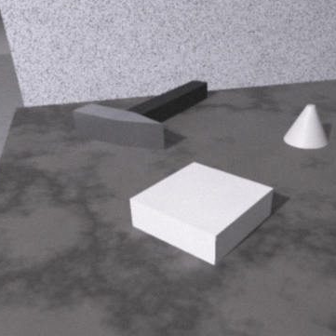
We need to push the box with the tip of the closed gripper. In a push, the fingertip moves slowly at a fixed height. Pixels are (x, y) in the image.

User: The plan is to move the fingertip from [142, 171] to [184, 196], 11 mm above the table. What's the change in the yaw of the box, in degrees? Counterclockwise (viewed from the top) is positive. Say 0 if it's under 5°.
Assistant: 0
